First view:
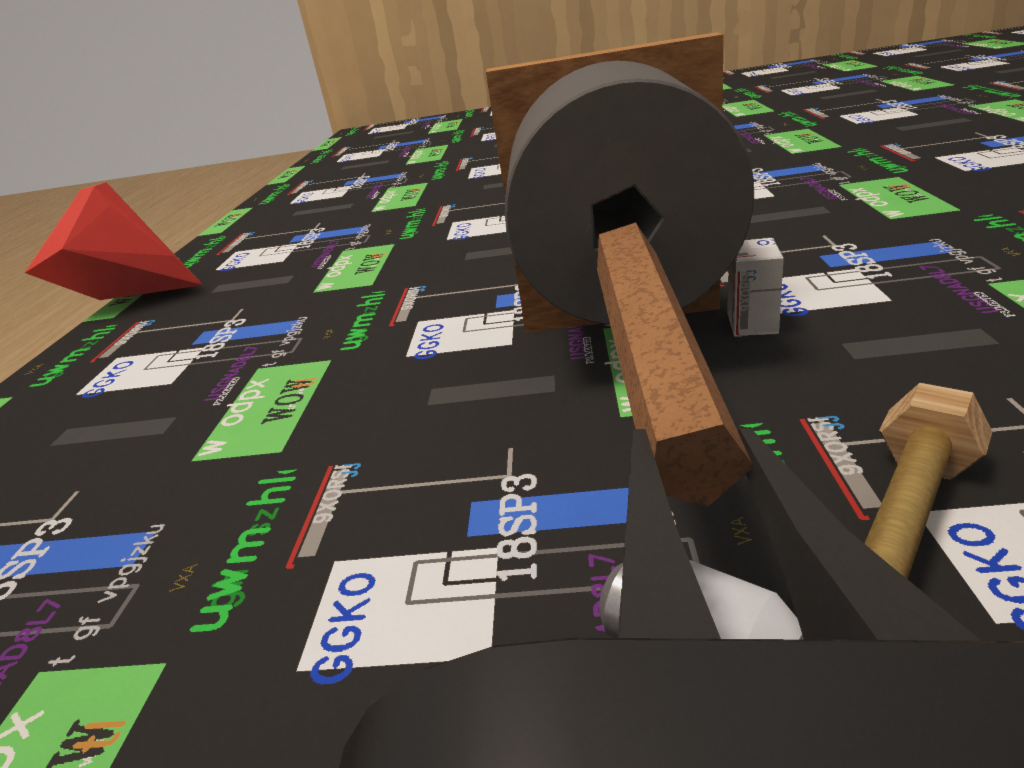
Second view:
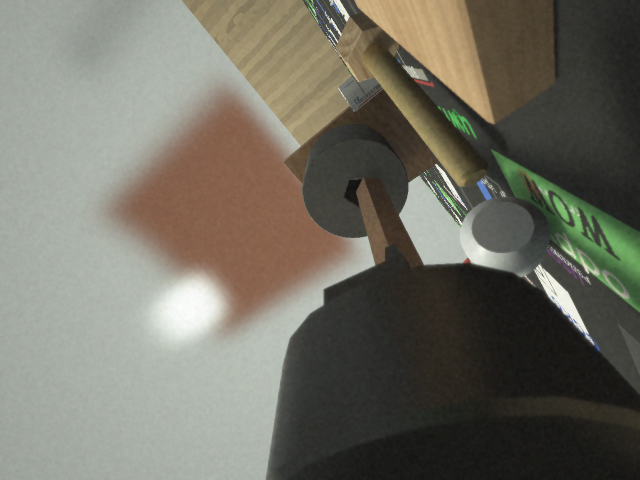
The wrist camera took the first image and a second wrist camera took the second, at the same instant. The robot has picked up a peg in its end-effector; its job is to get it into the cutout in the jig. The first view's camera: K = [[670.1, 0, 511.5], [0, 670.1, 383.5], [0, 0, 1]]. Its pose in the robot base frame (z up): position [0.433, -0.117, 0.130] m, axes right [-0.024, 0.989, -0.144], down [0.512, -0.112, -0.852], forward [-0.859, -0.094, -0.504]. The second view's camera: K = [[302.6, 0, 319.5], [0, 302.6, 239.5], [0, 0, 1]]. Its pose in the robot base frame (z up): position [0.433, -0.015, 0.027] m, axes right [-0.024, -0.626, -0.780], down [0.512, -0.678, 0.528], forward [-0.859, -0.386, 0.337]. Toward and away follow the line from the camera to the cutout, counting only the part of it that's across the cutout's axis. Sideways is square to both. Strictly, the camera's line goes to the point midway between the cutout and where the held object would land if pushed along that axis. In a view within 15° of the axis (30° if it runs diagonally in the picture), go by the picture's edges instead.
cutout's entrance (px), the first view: (624, 223)
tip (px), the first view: (623, 252)
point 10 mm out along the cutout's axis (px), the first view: (628, 233)
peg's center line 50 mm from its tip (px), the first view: (648, 322)
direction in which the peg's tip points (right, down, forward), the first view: [0.01, -0.53, 0.85]
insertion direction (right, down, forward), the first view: [0.02, -0.51, 0.86]
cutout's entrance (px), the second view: (359, 192)
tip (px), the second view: (369, 188)
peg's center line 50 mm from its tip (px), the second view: (381, 218)
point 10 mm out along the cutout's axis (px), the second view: (360, 197)
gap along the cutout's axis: 4 mm
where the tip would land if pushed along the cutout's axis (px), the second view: (369, 186)
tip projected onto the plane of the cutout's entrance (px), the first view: (622, 248)

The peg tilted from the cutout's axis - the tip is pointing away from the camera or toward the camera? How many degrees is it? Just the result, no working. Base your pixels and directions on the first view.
toward, 1.4°

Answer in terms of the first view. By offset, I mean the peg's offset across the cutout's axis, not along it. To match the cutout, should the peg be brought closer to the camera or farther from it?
Closer

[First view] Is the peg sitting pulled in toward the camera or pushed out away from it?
Pushed out away from the camera, 7 mm.

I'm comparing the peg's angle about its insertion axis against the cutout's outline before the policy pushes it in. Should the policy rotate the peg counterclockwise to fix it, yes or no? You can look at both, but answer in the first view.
Yes.
